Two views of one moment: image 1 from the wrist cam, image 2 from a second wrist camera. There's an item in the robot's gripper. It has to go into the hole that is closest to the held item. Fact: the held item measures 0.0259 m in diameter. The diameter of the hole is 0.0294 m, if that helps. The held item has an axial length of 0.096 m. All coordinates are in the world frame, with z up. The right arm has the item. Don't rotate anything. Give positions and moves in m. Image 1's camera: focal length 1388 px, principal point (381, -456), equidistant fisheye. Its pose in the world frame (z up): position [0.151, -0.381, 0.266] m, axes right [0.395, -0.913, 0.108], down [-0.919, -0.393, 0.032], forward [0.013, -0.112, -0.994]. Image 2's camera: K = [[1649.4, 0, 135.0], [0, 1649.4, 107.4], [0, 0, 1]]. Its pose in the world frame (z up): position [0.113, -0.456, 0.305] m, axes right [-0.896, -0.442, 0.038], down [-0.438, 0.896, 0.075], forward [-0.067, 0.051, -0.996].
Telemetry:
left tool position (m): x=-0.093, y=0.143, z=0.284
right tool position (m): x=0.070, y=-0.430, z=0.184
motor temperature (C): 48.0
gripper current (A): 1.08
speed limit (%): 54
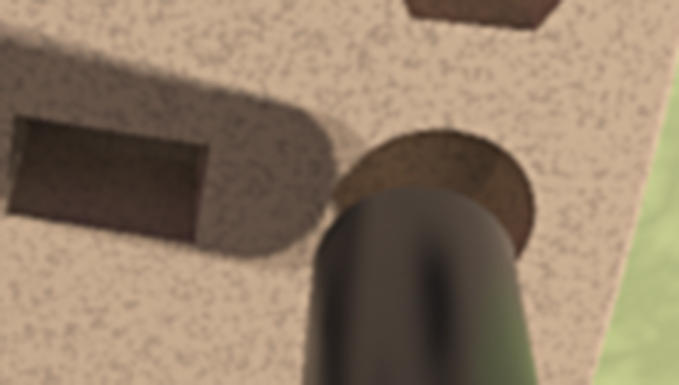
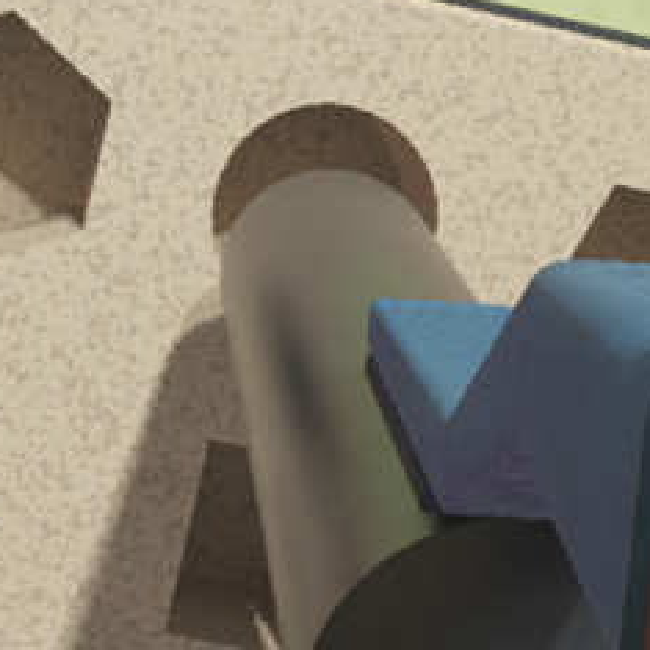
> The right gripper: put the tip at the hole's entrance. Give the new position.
x=0.070, y=-0.435, z=0.167

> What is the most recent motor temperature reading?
48.0 C
